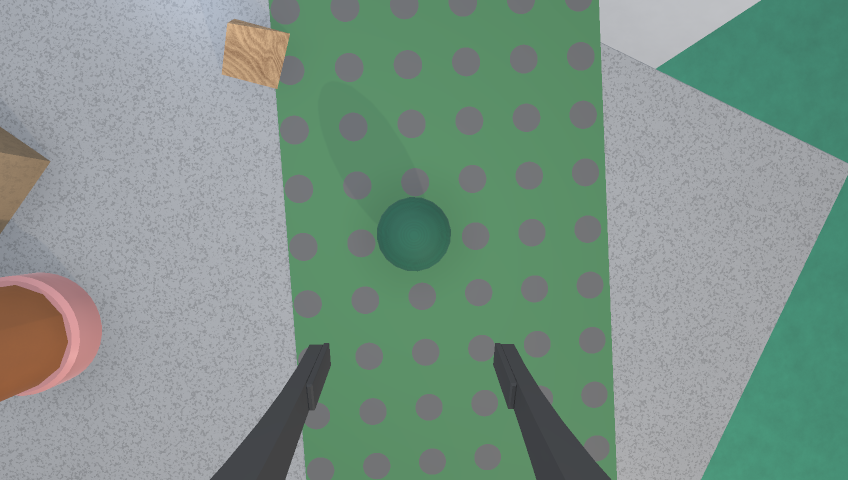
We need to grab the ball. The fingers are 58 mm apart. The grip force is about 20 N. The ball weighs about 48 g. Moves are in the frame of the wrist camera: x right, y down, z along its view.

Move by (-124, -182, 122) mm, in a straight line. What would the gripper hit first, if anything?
Nothing

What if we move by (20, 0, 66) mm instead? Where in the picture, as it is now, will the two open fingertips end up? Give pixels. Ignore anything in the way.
(400, 313) and (505, 313)

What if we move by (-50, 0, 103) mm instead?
(297, 301) and (386, 301)

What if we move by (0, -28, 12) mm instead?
(339, 271) and (487, 272)

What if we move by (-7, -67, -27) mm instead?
(277, 140) and (488, 143)

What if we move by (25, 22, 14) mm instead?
(404, 397) and (550, 396)

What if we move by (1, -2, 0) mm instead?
(333, 347) and (496, 347)

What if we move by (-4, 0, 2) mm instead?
(322, 351) and (482, 351)

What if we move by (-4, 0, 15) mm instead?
(331, 341) and (476, 340)
